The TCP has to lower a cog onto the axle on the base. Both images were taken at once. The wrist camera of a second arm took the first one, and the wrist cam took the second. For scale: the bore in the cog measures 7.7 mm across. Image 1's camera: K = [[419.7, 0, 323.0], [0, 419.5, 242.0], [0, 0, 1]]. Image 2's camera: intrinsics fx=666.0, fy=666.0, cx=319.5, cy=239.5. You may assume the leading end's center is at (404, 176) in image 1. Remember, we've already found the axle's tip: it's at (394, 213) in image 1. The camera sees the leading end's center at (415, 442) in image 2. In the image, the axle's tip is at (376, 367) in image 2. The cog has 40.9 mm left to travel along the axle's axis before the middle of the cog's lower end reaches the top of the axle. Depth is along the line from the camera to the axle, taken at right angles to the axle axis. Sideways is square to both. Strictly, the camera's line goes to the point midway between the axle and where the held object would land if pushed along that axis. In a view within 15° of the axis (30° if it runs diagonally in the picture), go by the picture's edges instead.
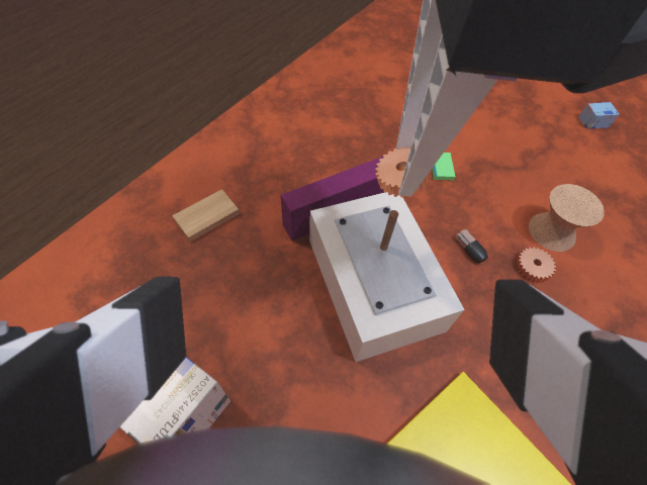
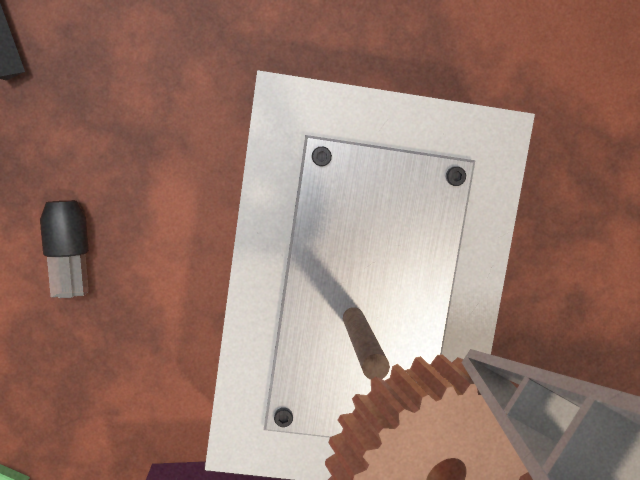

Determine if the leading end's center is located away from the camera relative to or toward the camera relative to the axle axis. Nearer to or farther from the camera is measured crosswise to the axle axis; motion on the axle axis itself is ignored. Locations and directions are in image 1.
Toward

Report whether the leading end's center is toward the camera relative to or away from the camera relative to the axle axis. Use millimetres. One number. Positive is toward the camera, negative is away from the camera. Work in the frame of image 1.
0.7

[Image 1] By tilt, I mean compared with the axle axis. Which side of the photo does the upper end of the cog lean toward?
The left.

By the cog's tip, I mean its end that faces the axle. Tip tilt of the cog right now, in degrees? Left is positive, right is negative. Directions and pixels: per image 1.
-20°

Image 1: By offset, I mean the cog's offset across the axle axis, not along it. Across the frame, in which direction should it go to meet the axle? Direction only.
right
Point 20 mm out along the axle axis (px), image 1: (399, 196)
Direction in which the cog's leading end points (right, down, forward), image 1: [0.31, 0.53, 0.79]
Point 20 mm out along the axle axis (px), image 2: (390, 398)
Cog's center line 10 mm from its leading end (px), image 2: (445, 478)
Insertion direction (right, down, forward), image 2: [-0.06, -0.13, 0.99]
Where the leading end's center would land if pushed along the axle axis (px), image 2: (380, 367)
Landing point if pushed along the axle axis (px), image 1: (393, 214)

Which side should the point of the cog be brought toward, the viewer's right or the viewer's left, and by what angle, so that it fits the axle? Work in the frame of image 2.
The viewer's right, 11°

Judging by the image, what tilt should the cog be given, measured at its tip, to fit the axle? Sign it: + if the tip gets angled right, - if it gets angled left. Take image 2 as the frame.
11°
